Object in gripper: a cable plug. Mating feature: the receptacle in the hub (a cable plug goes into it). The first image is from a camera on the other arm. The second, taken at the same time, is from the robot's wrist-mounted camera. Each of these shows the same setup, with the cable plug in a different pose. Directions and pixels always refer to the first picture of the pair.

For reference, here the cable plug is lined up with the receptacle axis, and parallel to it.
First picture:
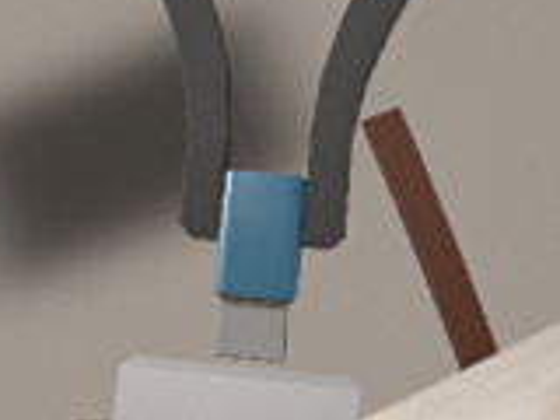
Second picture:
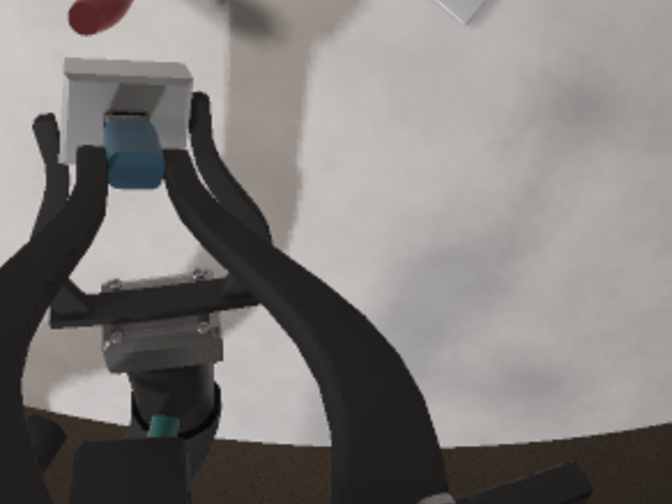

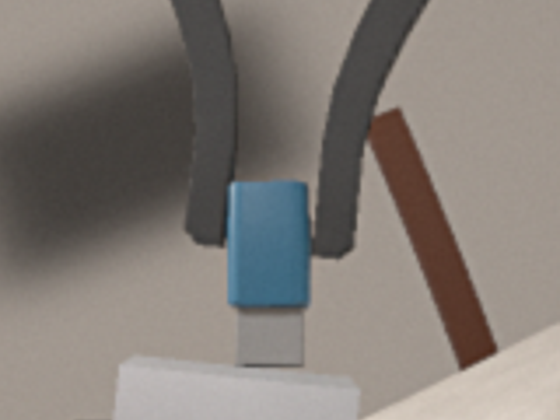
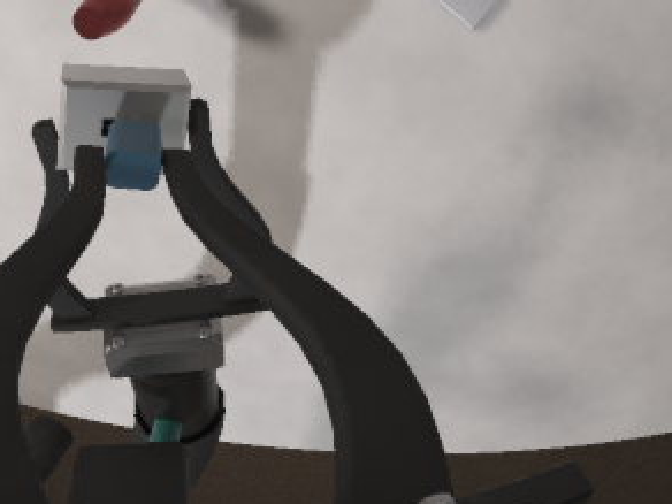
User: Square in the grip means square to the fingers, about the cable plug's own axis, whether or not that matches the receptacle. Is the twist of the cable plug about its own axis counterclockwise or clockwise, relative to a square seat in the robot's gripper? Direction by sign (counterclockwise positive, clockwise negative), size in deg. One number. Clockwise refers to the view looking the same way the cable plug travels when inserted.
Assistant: 0

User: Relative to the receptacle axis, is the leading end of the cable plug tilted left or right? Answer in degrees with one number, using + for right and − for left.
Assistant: +6

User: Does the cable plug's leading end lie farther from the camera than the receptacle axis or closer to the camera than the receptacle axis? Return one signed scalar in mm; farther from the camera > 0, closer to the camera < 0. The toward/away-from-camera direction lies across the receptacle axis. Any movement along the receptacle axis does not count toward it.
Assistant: +1.4
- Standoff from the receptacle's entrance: 0.7 mm
